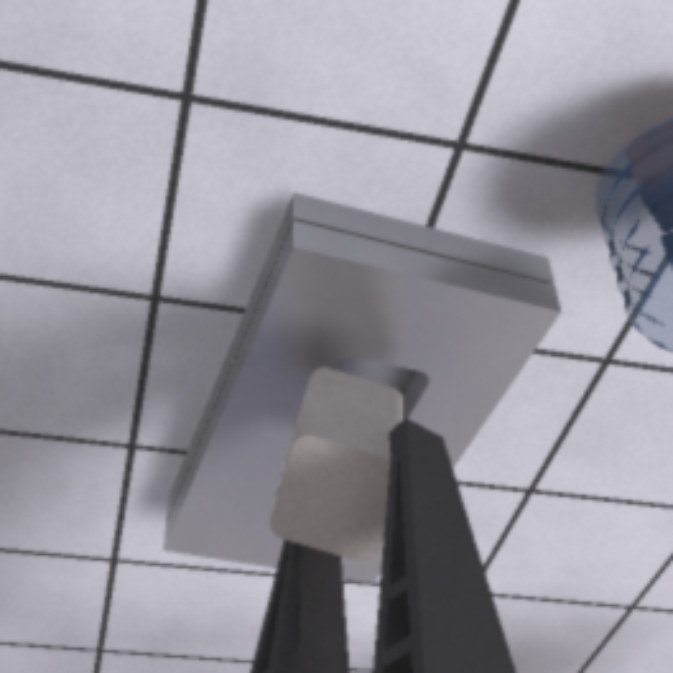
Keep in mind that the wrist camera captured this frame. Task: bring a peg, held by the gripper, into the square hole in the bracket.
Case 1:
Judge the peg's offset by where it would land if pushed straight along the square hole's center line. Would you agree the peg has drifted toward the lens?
Yes
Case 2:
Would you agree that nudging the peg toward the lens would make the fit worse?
Yes
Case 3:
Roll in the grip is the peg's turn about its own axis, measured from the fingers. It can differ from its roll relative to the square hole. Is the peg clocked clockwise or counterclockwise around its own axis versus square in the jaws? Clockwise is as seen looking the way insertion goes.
counterclockwise
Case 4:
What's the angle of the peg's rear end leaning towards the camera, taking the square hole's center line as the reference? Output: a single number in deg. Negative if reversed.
31
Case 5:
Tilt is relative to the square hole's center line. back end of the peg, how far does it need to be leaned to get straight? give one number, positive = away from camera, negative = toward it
+31°
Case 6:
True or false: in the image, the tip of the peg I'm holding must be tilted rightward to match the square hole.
False
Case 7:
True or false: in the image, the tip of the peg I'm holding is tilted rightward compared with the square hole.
True
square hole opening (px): [370, 395]
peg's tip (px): [346, 421]
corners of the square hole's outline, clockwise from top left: [340, 354], [435, 374], [398, 434], [308, 416]
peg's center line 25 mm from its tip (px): [337, 488]
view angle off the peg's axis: 20 degrees
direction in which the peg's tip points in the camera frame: [0.03, -0.24, 0.97]
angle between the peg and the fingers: 30 degrees
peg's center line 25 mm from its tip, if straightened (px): [352, 567]
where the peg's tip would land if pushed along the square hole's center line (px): [345, 391]
